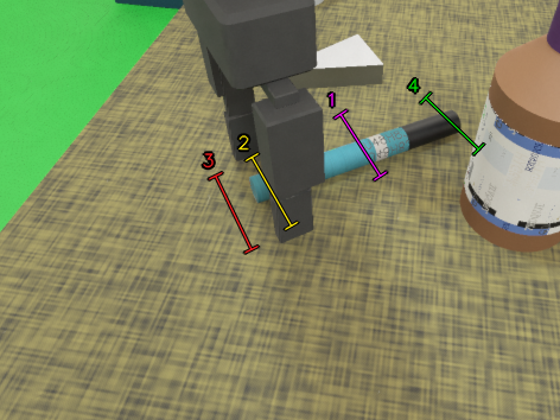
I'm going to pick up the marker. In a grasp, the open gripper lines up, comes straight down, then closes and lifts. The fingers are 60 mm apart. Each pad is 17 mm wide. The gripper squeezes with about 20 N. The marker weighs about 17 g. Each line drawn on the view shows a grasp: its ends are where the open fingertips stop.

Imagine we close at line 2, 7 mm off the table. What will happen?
It's held firmly, and lifts cleanly.
